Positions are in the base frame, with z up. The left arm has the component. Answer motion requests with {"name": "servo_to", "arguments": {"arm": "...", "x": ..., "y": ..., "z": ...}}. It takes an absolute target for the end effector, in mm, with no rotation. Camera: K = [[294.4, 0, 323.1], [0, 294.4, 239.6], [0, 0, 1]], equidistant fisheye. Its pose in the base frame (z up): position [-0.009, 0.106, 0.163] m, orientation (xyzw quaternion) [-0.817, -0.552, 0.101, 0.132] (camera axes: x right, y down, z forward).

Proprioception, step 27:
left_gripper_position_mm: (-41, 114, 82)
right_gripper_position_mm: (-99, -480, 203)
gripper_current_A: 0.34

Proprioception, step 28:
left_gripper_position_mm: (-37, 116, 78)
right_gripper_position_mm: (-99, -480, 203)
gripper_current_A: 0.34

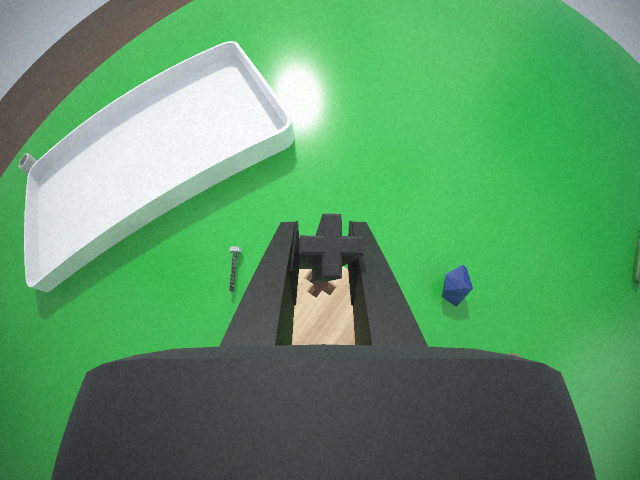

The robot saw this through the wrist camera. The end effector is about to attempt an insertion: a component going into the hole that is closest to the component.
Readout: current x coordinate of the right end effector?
-99 mm
